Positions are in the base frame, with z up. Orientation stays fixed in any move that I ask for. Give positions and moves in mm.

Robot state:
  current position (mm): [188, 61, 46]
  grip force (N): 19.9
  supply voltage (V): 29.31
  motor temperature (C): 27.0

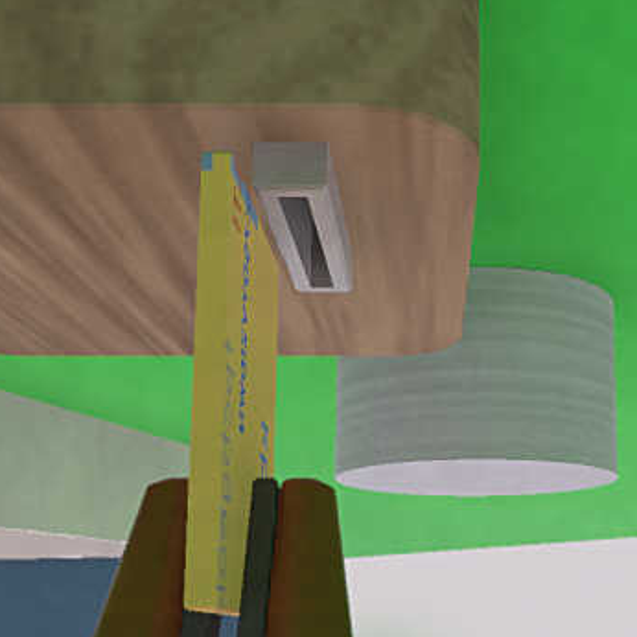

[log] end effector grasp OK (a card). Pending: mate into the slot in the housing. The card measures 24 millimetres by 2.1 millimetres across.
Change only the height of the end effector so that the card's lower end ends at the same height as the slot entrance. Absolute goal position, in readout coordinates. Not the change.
[188, 61, 45]

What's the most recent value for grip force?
19.9 N
